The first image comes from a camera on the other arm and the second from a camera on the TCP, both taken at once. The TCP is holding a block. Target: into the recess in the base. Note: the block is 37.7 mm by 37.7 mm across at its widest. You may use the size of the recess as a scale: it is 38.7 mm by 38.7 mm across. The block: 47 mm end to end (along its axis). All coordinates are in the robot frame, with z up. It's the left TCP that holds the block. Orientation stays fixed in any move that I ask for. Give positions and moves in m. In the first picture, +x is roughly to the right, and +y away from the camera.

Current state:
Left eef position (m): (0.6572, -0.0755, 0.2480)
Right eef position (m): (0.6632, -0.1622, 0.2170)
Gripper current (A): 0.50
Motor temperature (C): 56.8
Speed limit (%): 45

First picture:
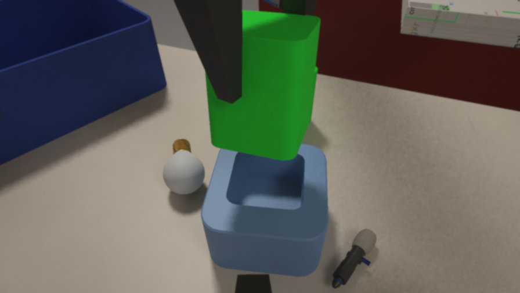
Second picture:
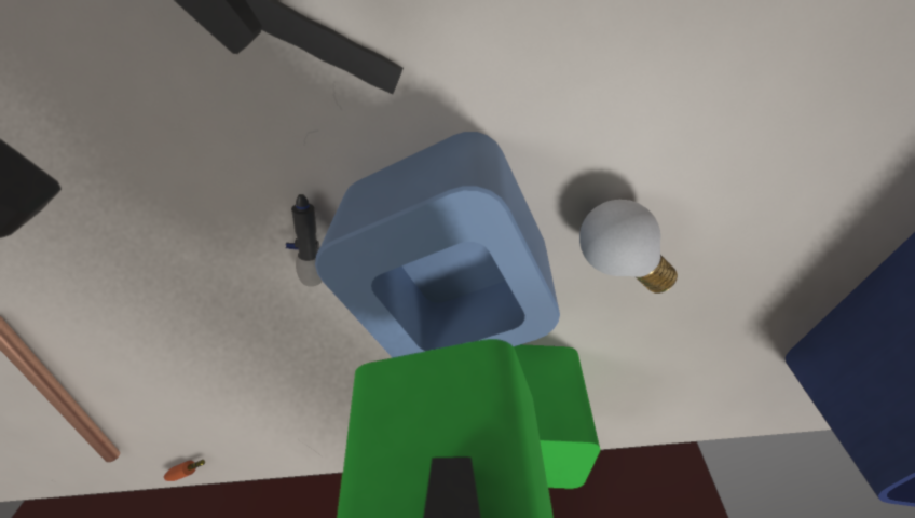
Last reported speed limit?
45%
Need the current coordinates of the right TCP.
(0.6632, -0.1622, 0.2170)
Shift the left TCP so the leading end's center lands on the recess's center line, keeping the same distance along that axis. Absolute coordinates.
(0.6594, -0.0743, 0.2480)
